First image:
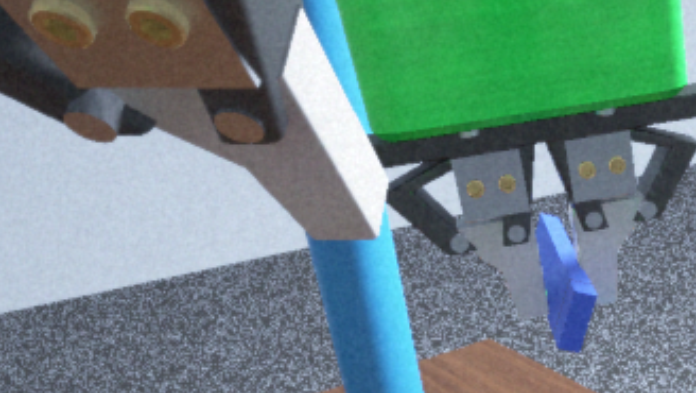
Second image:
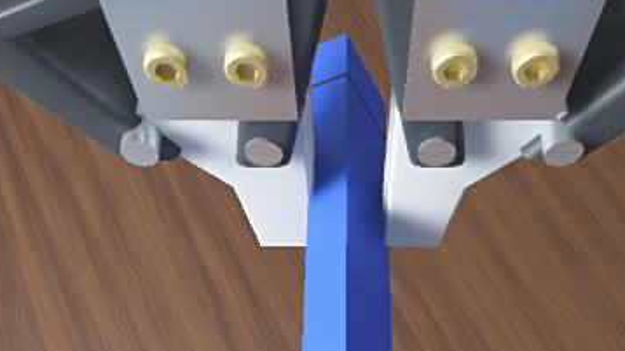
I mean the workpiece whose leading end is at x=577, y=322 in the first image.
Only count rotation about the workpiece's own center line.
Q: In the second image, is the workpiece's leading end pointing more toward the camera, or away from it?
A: away
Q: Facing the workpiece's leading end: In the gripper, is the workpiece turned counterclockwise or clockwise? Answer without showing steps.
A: clockwise
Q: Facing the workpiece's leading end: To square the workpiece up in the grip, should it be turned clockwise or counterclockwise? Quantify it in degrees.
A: 25 deg counterclockwise
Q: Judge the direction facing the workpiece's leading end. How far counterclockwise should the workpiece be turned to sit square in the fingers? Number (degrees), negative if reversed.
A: 25
